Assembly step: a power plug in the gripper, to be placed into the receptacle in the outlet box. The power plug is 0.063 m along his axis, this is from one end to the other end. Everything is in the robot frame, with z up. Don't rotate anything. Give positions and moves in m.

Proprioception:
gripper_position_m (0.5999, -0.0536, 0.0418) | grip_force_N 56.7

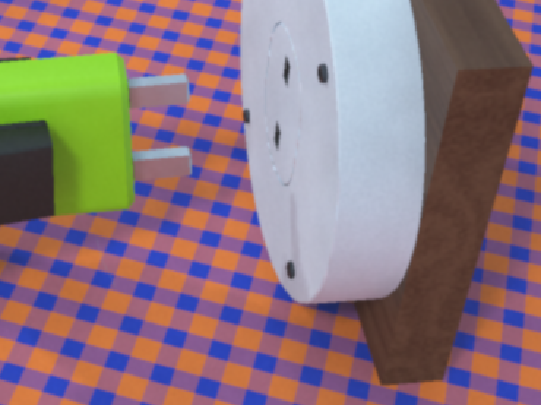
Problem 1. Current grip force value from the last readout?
56.7 N
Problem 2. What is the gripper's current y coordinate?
-0.0536 m
